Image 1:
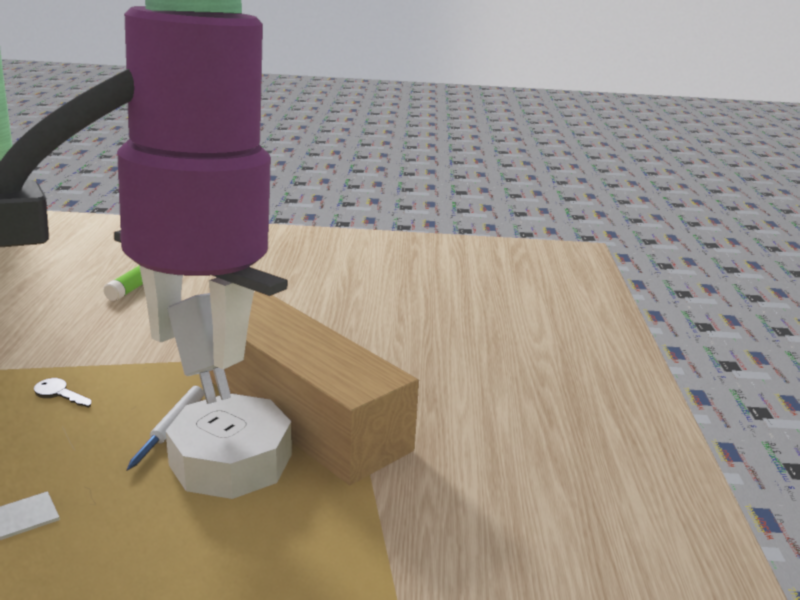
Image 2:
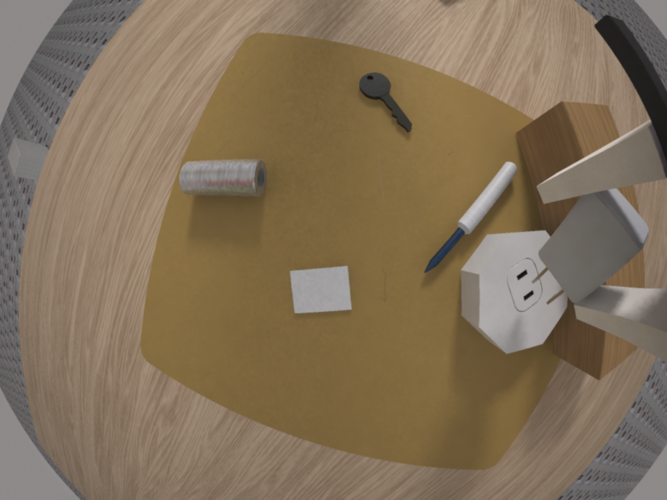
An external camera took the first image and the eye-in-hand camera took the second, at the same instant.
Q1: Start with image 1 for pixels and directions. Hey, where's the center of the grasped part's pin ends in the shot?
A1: (219, 401)

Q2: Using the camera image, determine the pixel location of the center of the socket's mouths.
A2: (221, 423)

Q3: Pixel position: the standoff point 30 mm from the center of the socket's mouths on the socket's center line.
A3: (218, 379)

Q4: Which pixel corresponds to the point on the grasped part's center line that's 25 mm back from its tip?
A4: (207, 358)

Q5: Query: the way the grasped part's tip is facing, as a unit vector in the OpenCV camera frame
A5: [0.27, 0.96, -0.07]

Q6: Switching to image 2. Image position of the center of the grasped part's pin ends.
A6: (542, 290)

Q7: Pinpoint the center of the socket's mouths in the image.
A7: (525, 285)

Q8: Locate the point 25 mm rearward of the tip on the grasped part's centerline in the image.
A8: (571, 263)

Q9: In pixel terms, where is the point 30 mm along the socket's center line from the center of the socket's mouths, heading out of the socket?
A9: (562, 294)

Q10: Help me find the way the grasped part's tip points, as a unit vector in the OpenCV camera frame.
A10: [0.09, 0.54, 0.83]

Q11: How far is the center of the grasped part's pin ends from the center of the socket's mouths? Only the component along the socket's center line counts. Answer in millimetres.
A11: 15.9 mm

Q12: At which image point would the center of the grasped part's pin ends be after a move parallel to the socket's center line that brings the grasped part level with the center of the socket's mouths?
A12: (524, 286)

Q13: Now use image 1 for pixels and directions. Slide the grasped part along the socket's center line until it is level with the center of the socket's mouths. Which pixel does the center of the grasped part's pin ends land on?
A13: (220, 424)

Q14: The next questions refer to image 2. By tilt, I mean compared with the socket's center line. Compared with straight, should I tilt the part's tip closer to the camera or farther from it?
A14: Closer to the camera.

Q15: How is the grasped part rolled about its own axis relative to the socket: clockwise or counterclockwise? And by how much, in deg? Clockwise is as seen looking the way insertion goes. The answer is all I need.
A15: 0.0°

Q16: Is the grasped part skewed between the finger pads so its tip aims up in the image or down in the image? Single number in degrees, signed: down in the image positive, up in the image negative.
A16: 31.5

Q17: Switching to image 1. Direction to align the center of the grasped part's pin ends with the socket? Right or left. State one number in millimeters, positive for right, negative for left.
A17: 0.5
